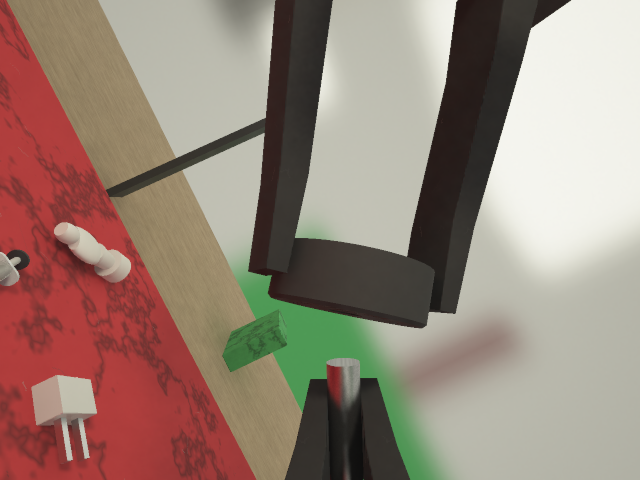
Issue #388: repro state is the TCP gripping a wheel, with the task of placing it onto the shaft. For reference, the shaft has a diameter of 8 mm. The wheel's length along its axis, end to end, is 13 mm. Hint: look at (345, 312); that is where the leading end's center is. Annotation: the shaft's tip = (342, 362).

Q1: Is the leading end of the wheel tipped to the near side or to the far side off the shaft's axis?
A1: near side

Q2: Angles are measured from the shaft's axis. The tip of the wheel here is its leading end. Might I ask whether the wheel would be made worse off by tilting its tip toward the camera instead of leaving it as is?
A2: Yes

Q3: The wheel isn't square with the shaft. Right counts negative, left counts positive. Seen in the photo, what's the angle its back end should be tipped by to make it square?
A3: 13°

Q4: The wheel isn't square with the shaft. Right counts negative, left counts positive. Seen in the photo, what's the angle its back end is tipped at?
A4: -13°

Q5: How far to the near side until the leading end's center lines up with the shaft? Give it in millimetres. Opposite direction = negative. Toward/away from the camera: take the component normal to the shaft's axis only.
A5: -1.8
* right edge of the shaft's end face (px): (359, 361)
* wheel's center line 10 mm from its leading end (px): (352, 271)
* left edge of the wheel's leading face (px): (268, 297)
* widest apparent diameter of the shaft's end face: 33 px
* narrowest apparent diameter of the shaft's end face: 9 px
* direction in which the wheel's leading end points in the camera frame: [-0.20, 0.96, -0.19]

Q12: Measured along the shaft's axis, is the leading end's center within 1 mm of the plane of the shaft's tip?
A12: no
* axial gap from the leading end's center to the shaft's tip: 11.9 mm
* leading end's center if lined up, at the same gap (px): (341, 311)
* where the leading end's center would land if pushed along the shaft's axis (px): (346, 364)
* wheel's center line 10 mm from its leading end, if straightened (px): (343, 270)
